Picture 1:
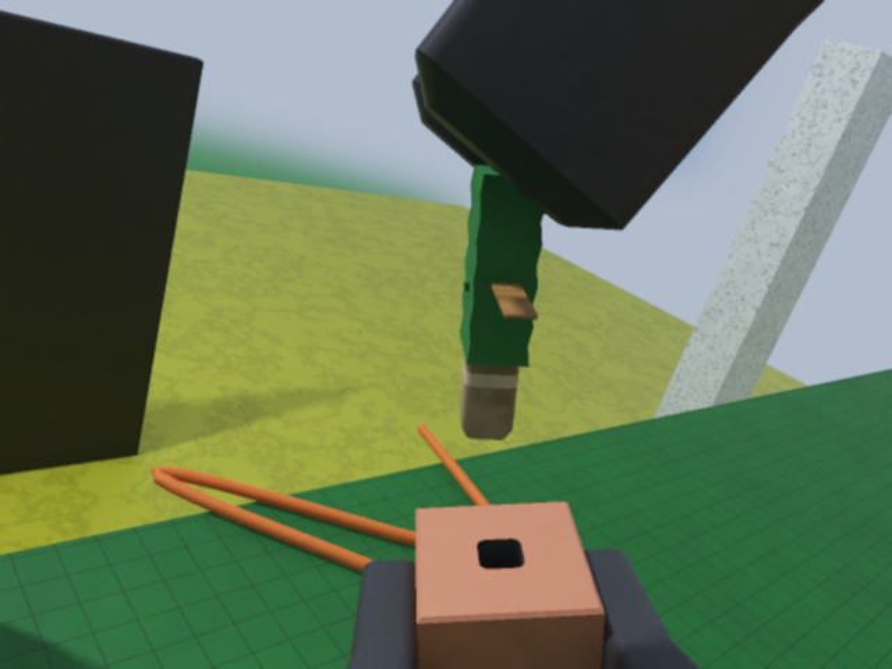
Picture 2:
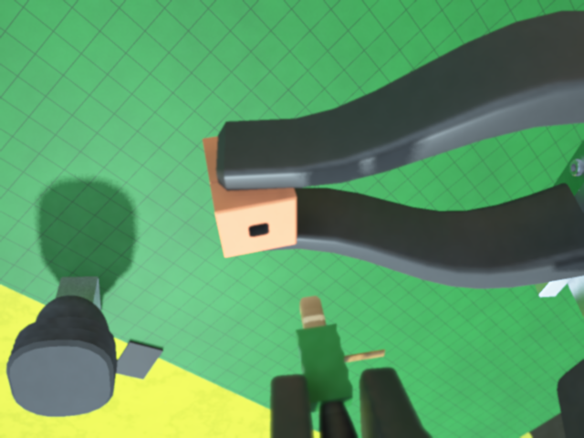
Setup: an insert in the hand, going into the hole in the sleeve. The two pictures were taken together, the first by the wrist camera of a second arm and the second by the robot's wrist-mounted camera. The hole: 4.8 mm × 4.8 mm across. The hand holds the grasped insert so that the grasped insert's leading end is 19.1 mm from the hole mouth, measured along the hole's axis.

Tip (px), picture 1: (484, 430)
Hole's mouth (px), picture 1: (500, 553)
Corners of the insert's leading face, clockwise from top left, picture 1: (463, 421), (501, 423), (506, 440), (466, 438)
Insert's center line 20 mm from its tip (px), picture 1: (505, 198)
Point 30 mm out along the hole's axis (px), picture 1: (501, 284)
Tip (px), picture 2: (309, 301)
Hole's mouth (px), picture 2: (258, 230)
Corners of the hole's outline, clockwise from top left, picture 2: (247, 225), (268, 221), (269, 234), (249, 238)
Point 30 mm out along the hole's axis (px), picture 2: (287, 353)
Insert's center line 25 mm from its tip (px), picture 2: (334, 420)
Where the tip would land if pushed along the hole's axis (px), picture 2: (289, 230)
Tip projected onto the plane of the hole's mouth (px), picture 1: (485, 603)
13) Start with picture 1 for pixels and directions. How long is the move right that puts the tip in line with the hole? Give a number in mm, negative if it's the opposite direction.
1.5
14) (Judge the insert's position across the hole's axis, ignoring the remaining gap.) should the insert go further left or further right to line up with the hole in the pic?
further right
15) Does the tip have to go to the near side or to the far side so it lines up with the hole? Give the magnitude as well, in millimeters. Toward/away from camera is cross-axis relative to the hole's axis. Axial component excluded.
Far side, 7.3 mm
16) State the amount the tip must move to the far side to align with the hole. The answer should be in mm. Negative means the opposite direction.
7.3
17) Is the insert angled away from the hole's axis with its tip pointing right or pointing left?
Left
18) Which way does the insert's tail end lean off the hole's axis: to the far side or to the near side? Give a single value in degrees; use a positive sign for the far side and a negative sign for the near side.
4.6
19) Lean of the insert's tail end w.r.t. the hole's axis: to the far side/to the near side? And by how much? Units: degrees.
Far side, 4.6°
